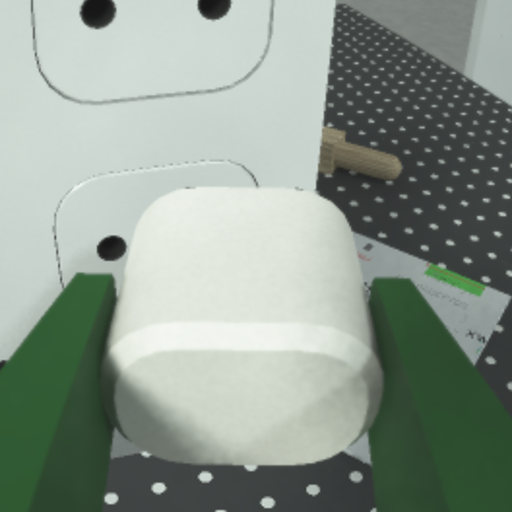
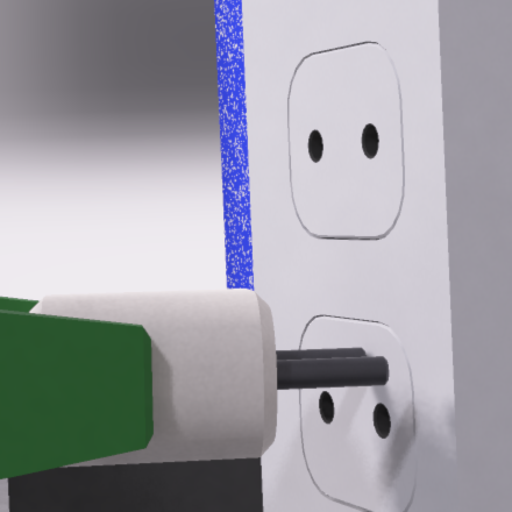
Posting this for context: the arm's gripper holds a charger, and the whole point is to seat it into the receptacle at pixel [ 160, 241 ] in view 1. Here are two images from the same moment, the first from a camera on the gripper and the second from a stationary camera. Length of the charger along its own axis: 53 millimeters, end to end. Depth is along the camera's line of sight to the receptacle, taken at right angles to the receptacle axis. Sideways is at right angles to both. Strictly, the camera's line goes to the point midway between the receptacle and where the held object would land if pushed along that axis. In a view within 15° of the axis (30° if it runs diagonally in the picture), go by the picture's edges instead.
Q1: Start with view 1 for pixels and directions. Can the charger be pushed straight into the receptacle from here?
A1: Not yet. Tilt the charger's tail end 17 degrees right and 9 degrees away from the camera, pivoting on its tip. Move the charger 17.7 mm left and 2.9 mm away from the camera. Then push it straight in.
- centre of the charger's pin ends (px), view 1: (244, 196)
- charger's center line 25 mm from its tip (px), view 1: (243, 277)
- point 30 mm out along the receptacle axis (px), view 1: (204, 345)
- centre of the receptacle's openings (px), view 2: (353, 413)
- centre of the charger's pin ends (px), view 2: (375, 365)
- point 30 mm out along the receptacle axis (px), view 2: (186, 434)
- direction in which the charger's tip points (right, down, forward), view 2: [0.99, -0.02, 0.15]
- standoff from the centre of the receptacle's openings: 3.9 mm
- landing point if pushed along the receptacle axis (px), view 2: (396, 363)
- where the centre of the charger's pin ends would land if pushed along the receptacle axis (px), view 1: (237, 186)

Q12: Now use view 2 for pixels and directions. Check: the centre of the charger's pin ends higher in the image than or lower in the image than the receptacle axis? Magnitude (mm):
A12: 7.3 mm higher

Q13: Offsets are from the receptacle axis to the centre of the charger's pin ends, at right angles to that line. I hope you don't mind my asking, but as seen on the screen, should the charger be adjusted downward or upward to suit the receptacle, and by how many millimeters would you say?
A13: Downward, 7.3 mm

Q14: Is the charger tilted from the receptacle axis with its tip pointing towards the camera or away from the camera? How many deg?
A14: 19 degrees towards
